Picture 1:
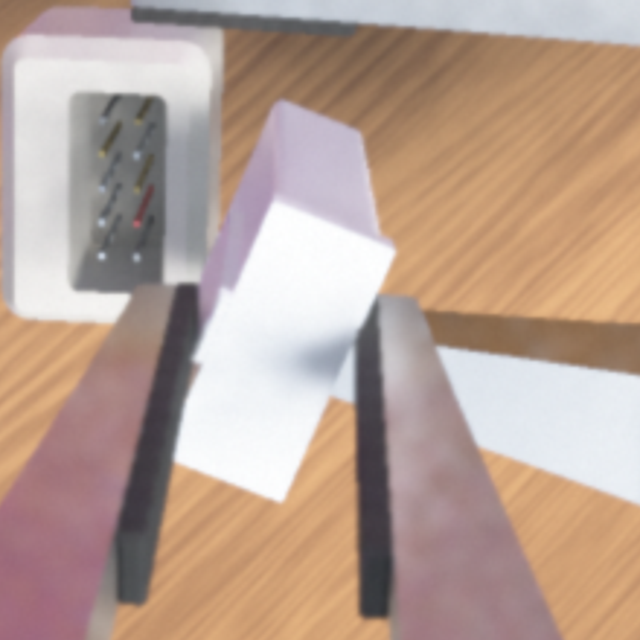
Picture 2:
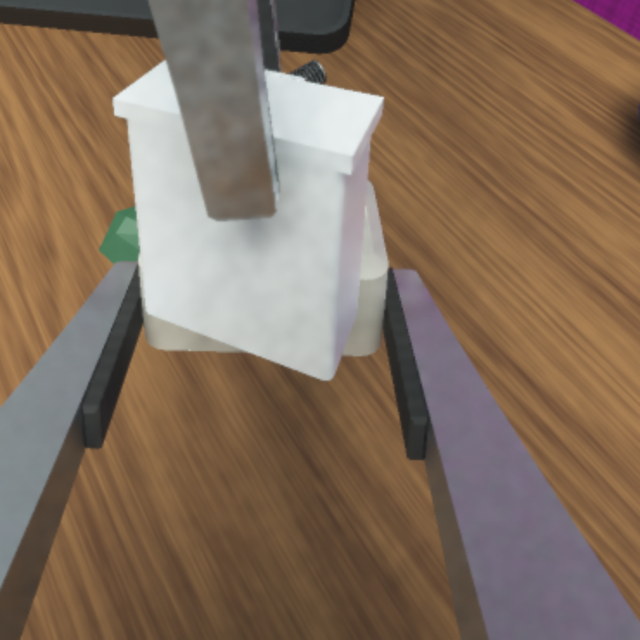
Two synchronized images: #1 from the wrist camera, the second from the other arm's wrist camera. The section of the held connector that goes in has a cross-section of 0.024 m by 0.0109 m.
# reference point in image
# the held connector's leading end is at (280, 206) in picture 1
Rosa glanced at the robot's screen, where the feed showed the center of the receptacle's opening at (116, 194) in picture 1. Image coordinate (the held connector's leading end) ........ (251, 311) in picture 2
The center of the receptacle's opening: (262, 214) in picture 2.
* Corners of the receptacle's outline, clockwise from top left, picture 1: (68, 90), (167, 94), (164, 296), (67, 291)
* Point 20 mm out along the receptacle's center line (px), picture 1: (74, 281)
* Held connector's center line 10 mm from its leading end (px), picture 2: (250, 247)
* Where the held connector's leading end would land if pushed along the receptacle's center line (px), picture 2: (251, 314)
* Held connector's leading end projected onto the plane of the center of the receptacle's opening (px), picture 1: (280, 204)
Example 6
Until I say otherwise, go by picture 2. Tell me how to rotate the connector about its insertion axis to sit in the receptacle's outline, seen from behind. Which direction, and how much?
Counterclockwise, 21 degrees
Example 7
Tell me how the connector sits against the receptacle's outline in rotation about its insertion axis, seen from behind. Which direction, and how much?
Clockwise, 21 degrees
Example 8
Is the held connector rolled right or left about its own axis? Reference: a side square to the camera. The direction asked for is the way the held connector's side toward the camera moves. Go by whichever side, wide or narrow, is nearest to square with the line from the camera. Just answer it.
Left
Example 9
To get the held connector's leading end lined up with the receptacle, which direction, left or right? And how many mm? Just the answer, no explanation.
Right, 1.5 mm
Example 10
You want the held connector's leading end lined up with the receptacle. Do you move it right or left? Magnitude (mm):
Right, 1.5 mm
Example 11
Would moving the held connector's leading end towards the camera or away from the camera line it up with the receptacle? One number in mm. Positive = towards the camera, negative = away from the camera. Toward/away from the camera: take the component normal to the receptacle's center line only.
-19.3
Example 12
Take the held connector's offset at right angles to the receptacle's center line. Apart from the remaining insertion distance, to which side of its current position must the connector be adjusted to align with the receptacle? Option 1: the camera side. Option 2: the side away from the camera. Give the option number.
2
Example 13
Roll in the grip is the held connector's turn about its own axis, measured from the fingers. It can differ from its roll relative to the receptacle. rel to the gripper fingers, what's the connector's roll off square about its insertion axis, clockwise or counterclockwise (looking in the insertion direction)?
clockwise
